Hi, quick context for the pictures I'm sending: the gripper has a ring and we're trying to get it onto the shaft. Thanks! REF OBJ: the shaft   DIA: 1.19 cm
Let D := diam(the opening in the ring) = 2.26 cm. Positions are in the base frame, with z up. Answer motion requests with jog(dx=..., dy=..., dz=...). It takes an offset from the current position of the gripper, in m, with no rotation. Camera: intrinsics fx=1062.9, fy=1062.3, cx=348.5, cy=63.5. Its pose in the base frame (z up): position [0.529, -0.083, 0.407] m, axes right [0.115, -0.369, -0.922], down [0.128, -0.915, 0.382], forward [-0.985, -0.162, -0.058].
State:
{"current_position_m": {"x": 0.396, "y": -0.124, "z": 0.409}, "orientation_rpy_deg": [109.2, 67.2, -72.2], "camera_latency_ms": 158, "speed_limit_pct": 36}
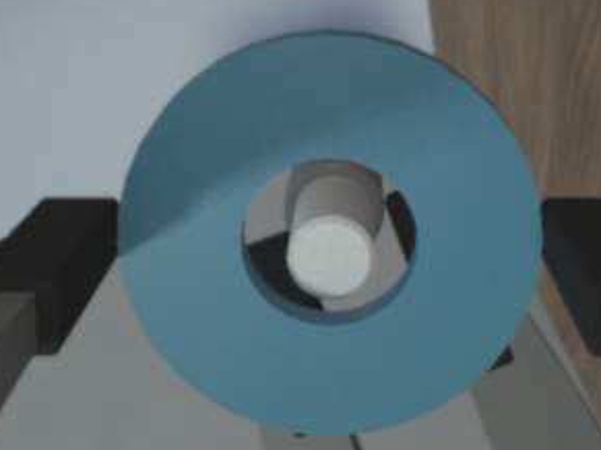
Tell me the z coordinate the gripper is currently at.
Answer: 0.409 m
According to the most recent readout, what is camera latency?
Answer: 158 ms
